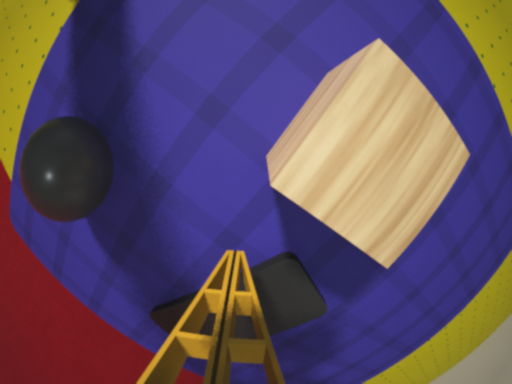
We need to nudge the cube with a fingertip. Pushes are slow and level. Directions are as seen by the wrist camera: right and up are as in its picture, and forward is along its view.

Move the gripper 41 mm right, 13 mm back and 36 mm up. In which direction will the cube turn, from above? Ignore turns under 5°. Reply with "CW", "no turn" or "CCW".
no turn
